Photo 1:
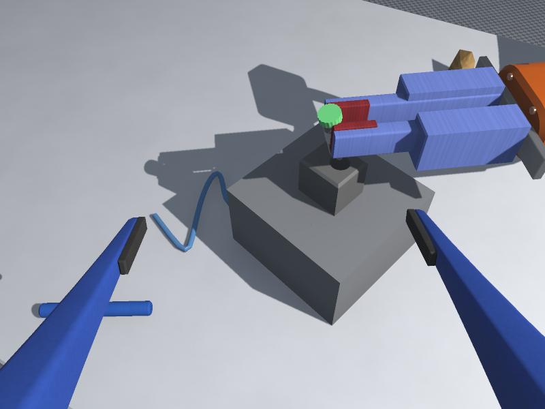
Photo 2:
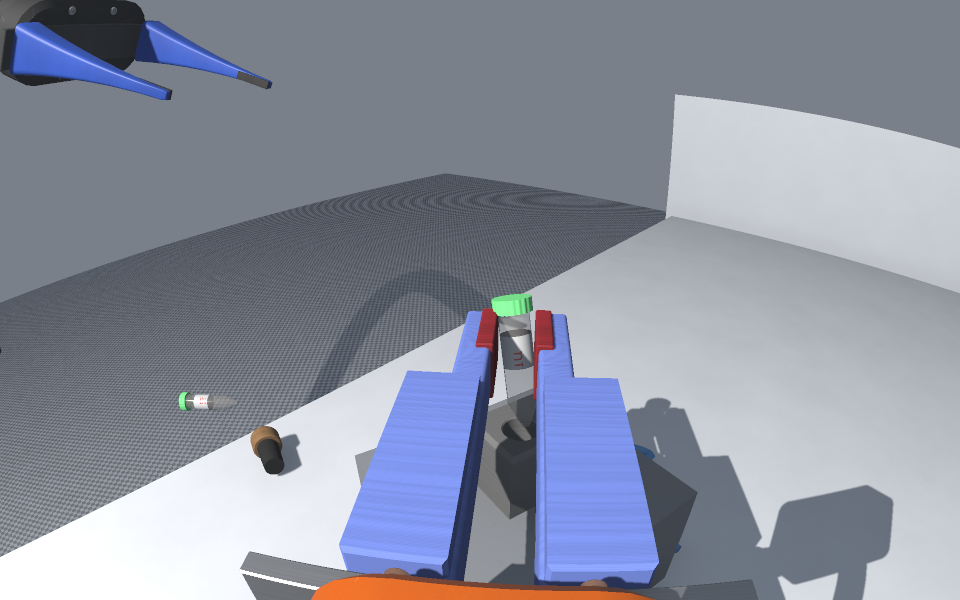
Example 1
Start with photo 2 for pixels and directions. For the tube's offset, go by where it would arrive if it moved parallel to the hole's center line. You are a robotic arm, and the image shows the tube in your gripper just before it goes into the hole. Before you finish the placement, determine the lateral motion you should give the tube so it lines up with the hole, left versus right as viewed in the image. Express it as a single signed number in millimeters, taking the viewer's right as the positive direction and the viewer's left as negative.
-2 mm
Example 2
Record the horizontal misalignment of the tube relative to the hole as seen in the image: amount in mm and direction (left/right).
2 mm right
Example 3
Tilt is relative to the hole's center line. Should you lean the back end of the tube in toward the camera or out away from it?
toward
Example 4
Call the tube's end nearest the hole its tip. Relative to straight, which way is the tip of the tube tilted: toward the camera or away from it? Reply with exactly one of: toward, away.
toward
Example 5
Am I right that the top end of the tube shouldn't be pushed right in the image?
No
